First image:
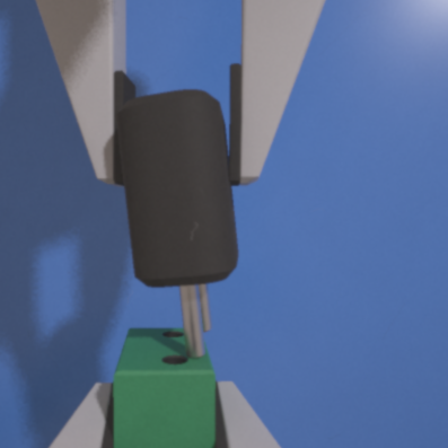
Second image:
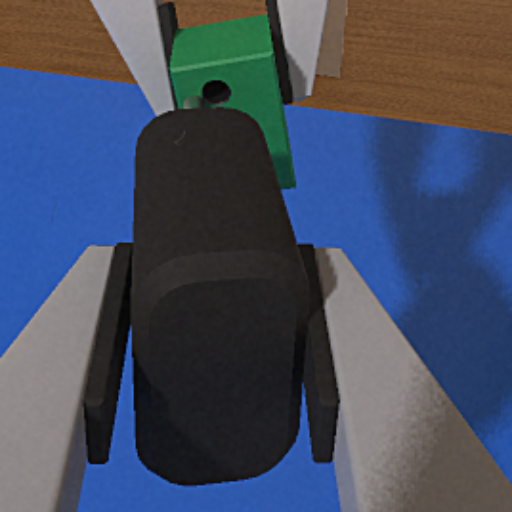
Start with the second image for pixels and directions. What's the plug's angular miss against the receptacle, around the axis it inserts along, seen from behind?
12 degrees clockwise
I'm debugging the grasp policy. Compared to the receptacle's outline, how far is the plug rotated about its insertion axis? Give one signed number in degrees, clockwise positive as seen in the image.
12°
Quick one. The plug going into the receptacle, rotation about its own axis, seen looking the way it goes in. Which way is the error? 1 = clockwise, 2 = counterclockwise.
1
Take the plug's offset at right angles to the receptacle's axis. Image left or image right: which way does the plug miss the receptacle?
Image left
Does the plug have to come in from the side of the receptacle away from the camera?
Yes
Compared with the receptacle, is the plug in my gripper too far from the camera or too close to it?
It's too far from the camera.
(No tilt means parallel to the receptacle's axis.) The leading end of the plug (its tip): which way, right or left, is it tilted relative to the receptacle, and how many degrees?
Left, 6°
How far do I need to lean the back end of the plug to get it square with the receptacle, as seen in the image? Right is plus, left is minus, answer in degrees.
-6°
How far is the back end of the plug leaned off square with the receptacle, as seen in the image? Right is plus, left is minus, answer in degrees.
6°
